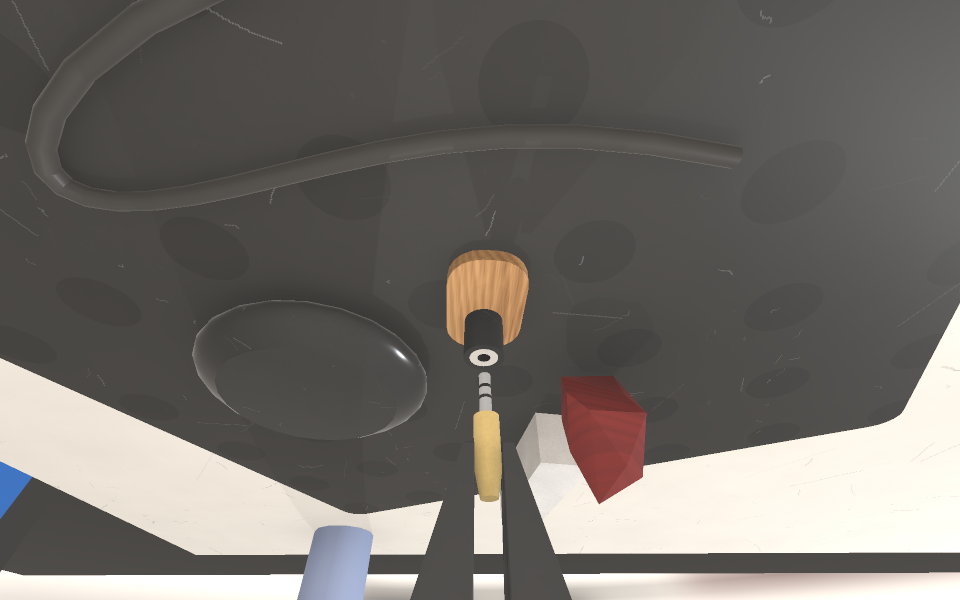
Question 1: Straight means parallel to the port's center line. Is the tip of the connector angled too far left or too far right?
Too far left
